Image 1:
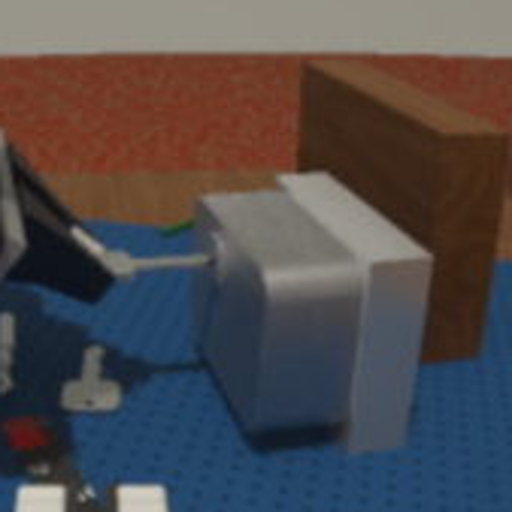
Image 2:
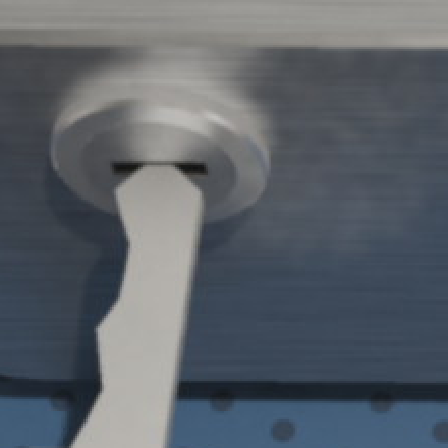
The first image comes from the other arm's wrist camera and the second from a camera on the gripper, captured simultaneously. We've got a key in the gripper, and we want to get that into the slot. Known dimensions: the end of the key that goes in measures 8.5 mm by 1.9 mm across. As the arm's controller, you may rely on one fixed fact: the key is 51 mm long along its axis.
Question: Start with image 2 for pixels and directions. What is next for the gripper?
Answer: It's lined up and straight, so push it straight in.
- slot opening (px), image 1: [211, 259]
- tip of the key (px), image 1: [211, 259]
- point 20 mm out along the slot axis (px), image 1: [157, 263]
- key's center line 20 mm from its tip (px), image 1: [157, 263]
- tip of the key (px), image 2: [161, 170]
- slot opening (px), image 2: [159, 169]
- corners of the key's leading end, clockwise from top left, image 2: [145, 164], [172, 164], [176, 176], [149, 176]
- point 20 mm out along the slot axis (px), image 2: [130, 356]
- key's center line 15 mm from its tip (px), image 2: [138, 308]
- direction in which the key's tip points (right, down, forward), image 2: [0.02, -0.83, 0.56]
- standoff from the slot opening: 0.2 mm
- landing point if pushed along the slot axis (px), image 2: [161, 169]
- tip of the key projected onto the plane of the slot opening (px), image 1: [211, 259]

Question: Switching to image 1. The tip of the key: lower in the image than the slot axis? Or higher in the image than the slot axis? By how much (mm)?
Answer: 0.1 mm lower
